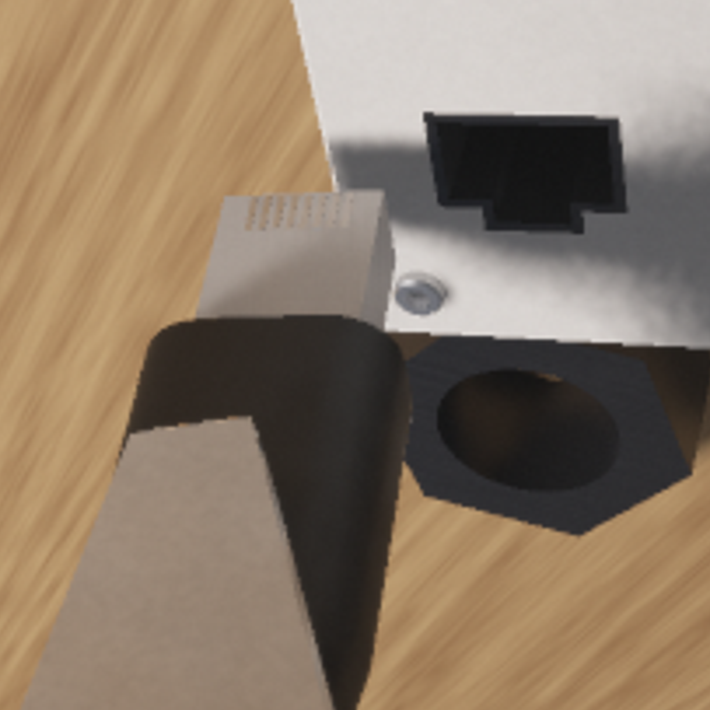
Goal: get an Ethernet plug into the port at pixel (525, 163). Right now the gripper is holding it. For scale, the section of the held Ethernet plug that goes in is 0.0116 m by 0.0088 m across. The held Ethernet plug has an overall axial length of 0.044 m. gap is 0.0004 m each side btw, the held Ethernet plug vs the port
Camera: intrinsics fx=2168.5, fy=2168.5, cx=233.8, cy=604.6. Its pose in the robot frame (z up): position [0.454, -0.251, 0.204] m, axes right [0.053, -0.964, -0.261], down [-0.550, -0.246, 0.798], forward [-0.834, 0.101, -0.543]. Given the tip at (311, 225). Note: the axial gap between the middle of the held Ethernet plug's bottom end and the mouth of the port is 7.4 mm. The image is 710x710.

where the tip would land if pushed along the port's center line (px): (335, 155)
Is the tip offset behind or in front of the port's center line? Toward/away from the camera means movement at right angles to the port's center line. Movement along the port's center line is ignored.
behind
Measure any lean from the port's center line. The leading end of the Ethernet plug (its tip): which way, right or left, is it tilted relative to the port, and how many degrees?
Left, 5°
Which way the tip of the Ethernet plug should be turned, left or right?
It should be turned to the right.
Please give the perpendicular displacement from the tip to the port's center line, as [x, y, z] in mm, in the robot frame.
[3.6, -13.9, 0.0]
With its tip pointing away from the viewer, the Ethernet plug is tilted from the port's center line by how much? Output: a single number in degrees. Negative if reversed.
4
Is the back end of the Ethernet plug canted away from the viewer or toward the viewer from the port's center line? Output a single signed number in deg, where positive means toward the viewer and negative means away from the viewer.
4
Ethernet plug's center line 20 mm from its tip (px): (268, 429)
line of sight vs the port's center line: 44°
